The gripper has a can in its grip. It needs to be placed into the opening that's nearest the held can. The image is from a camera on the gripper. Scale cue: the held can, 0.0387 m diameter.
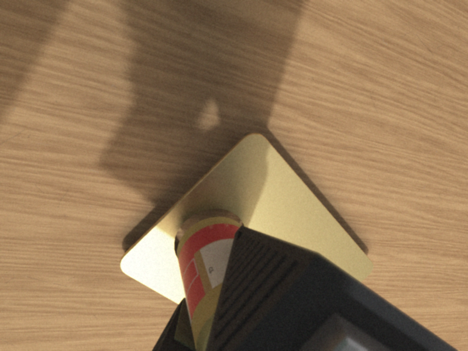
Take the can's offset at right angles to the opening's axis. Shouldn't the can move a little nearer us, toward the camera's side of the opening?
No

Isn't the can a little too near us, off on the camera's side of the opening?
Yes

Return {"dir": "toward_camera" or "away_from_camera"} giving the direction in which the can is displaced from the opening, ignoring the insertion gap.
{"dir": "toward_camera"}
